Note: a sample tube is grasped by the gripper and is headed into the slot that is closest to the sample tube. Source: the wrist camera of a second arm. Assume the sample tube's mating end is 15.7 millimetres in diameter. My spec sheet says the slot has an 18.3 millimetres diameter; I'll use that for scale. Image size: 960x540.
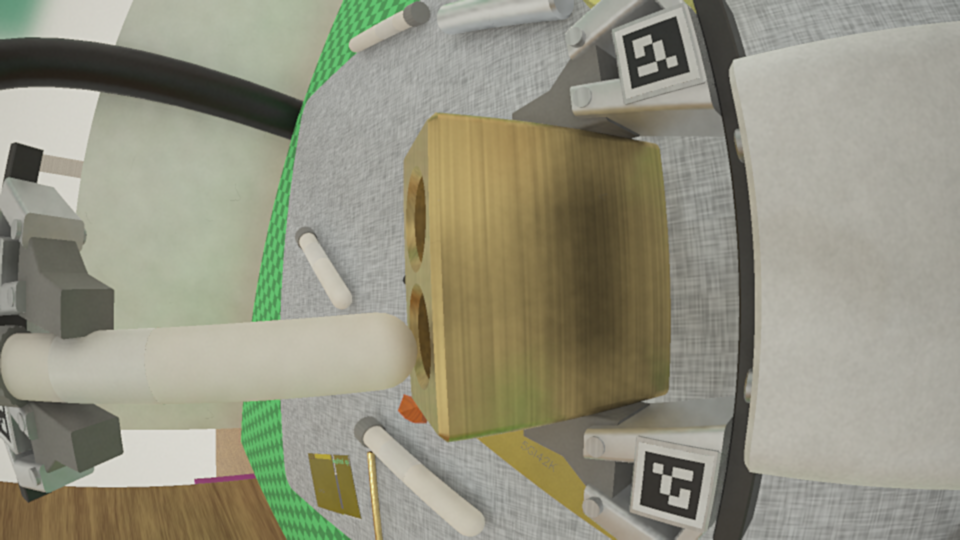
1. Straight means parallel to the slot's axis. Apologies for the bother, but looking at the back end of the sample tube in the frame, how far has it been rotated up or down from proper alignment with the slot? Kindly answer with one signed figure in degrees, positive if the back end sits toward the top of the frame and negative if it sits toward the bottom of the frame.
-2°

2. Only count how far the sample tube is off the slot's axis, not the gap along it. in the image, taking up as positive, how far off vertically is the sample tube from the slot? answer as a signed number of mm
-2.1 mm

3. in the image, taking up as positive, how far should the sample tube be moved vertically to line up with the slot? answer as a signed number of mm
+2.1 mm

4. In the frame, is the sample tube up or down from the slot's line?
It's down from the line in the frame.
